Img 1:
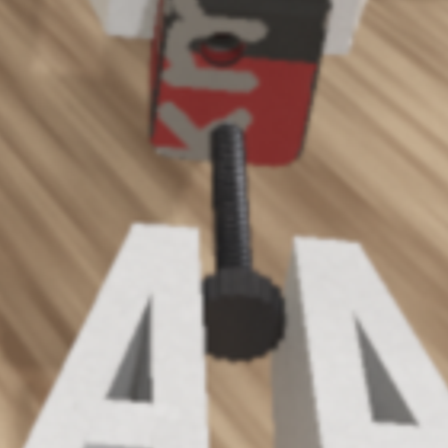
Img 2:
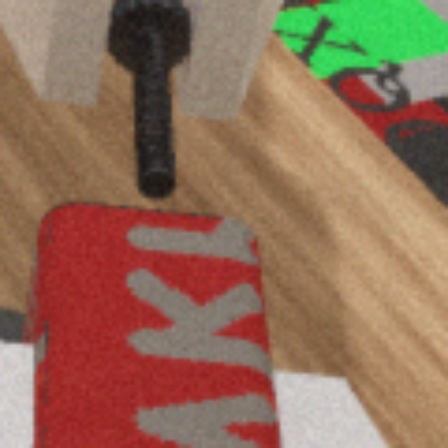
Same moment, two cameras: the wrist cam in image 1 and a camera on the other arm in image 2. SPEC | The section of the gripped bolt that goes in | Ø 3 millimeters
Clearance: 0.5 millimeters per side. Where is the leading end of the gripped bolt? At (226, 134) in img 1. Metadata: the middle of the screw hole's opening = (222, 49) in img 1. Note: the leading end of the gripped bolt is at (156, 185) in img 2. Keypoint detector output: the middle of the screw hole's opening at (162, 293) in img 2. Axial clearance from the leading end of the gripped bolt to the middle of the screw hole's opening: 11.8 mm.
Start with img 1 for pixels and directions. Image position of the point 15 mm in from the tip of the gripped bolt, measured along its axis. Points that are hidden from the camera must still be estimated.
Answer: (233, 263)

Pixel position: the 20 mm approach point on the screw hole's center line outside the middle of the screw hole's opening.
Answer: (230, 201)

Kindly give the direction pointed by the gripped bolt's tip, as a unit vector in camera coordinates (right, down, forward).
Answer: [0.04, -0.55, 0.83]

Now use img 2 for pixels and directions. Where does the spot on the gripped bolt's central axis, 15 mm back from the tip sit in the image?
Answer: (150, 68)

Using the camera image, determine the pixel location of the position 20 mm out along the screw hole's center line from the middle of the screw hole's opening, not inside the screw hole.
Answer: (153, 119)

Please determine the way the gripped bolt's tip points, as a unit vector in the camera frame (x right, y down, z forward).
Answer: [-0.05, 0.55, -0.84]

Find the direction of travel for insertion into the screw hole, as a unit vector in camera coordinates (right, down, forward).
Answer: [-0.05, 0.55, -0.84]

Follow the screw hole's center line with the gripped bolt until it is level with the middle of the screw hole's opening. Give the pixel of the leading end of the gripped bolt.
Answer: (162, 293)

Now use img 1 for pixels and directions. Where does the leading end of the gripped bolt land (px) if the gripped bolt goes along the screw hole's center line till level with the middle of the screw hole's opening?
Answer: (222, 49)

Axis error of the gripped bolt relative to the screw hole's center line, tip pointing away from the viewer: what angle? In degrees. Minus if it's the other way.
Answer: 0
